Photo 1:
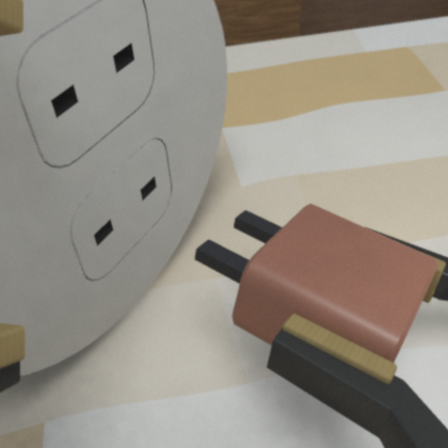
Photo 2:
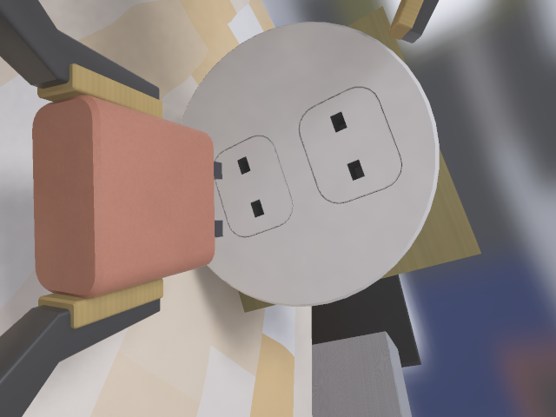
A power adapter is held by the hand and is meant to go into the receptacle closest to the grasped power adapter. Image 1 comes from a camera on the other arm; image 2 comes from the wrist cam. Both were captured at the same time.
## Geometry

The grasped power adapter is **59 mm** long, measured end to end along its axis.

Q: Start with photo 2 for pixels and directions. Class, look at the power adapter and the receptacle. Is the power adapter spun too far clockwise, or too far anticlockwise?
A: clockwise
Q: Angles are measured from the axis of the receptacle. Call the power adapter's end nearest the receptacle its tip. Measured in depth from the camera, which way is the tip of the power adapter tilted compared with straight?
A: Toward the camera
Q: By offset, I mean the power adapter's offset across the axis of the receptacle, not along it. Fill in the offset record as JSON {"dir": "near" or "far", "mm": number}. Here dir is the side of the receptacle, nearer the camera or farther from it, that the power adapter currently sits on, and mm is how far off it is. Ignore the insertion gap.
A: {"dir": "near", "mm": 3.1}
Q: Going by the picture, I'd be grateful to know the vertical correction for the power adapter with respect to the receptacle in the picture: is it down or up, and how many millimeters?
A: Up, 6.6 mm
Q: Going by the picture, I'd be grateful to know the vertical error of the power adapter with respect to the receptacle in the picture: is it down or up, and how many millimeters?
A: Down, 6.6 mm
